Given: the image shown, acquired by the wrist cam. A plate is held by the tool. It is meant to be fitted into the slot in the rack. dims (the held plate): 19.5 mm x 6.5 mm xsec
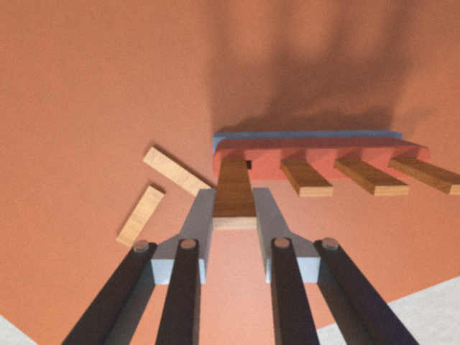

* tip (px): (233, 162)
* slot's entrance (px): (239, 165)
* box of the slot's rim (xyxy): [226, 160, 251, 169]
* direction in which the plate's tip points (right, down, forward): [0.01, -0.34, 0.94]
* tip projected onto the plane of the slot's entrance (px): (233, 162)
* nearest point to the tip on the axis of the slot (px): (239, 165)
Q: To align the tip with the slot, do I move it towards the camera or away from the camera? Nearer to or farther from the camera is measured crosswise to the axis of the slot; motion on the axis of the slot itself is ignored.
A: away
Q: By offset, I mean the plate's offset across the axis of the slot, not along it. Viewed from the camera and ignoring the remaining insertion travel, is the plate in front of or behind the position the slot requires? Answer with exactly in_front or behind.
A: in_front
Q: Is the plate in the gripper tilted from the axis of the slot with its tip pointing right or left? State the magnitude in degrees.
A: 0 degrees
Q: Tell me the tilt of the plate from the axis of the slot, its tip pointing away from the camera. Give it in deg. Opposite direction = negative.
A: 0
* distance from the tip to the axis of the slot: 0.50 cm
